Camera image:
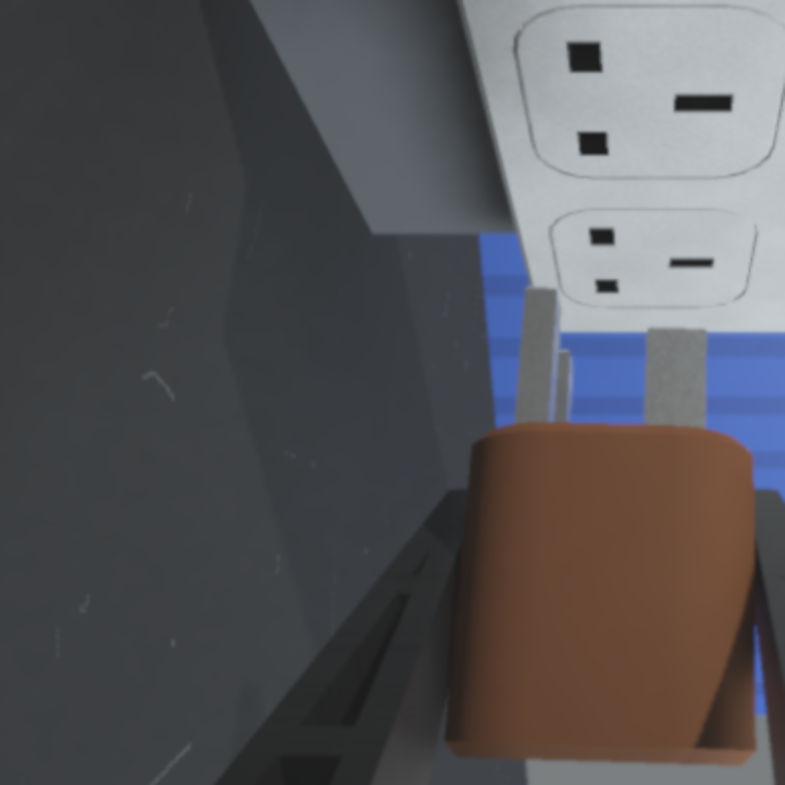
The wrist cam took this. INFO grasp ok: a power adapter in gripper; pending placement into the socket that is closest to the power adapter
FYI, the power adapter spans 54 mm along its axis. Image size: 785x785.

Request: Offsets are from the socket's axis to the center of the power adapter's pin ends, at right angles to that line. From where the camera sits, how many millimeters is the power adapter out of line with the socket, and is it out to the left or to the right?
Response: 4.3 mm, to the left
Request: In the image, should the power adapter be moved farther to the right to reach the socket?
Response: Yes
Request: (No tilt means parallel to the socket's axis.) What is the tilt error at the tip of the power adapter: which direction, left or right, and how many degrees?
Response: Right, 2°
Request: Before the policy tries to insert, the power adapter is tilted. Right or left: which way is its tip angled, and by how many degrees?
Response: Right, 2 degrees
